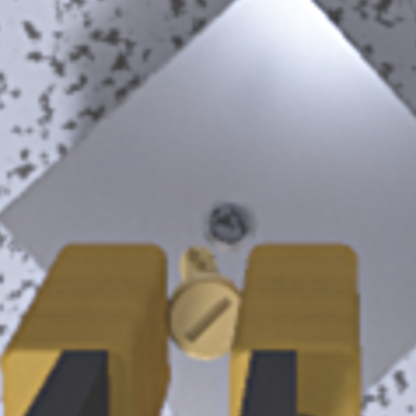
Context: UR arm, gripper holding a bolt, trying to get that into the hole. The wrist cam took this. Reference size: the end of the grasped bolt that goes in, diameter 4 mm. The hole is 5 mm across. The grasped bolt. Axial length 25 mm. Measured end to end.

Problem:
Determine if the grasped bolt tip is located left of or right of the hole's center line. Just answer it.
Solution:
left

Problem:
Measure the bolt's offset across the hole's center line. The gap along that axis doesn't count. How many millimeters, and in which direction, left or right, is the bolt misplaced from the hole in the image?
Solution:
2 mm, left

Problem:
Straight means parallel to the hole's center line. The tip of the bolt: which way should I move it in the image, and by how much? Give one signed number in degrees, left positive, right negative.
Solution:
-8°

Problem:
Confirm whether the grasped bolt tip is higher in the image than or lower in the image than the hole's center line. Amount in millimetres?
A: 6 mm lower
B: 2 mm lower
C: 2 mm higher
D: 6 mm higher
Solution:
B

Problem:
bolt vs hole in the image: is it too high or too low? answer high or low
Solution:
low
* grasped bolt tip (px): (197, 262)
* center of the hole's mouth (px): (228, 224)
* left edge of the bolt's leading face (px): (179, 263)
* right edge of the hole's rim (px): (249, 224)
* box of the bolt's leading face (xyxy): [180, 245, 215, 280]
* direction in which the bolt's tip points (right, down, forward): [-0.13, -0.04, 0.99]

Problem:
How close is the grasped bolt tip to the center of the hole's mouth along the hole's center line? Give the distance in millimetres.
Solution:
Unclear when looking along the axis: probably 0 to 14 mm. A look from the side would help.
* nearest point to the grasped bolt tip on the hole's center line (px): (220, 246)
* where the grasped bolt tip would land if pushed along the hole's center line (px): (208, 239)
